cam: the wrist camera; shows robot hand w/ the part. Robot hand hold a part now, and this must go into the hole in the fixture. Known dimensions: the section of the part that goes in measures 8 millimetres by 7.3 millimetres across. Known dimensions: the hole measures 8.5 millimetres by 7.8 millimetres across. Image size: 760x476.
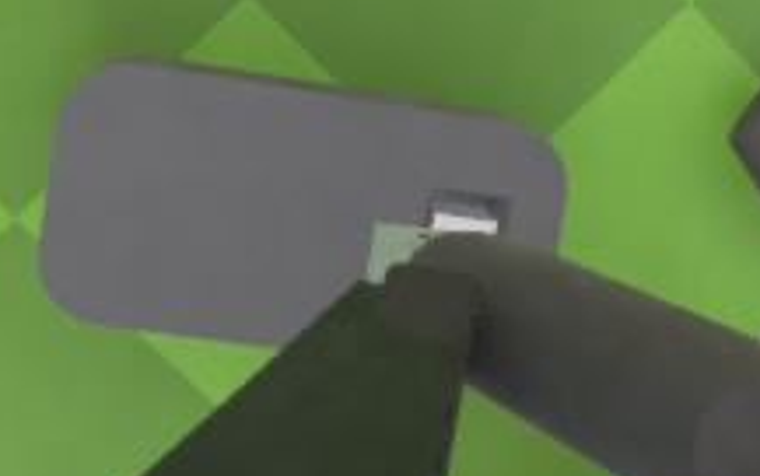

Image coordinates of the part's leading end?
(410, 268)
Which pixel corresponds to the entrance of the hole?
(465, 229)
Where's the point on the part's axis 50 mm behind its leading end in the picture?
(727, 428)
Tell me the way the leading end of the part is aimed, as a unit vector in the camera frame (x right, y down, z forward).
[-0.49, -0.15, 0.86]
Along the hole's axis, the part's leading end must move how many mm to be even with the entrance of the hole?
Unclear from nearly end-on: roughly 16 to 35 mm. A side view would help.
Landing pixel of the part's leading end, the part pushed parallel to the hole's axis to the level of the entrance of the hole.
(392, 222)
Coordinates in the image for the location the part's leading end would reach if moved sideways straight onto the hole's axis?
(495, 276)
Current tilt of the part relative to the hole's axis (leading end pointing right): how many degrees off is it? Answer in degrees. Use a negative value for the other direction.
-19.2
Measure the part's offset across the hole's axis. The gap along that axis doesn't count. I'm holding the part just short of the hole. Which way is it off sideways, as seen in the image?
Left.
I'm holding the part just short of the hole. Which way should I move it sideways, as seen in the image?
Right.
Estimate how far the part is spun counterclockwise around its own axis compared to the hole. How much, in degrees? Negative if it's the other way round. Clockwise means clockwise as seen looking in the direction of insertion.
-0.2
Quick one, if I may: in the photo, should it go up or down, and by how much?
Down, 1 mm
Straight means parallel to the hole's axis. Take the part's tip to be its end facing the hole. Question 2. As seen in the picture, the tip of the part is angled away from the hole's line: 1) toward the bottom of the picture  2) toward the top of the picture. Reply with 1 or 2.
2
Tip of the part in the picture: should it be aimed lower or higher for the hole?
lower
